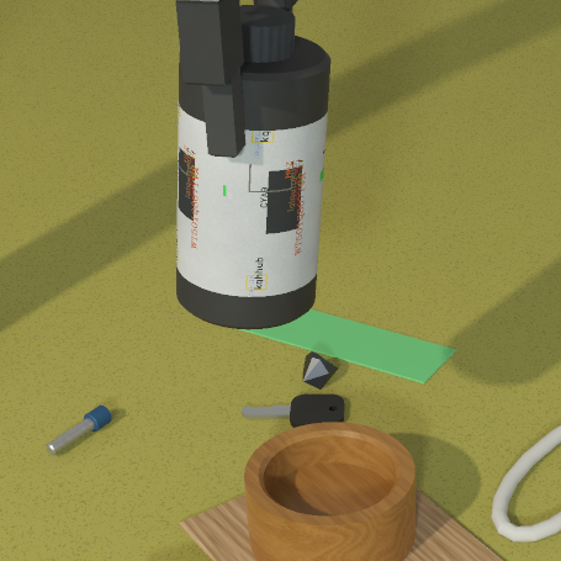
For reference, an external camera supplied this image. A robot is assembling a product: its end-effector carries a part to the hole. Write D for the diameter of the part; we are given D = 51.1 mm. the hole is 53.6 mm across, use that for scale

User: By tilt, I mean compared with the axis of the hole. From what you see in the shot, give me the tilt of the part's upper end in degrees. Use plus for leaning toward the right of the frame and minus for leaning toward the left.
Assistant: 6°
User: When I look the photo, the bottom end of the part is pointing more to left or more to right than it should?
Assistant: left
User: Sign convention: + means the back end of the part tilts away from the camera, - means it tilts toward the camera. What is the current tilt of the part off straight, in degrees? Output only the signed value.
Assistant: +2
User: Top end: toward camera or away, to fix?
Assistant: toward
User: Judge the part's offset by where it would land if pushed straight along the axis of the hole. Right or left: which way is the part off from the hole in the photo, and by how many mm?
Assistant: Left, 27.9 mm
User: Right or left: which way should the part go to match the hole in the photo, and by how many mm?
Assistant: Right, 27.9 mm
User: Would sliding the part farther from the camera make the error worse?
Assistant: No
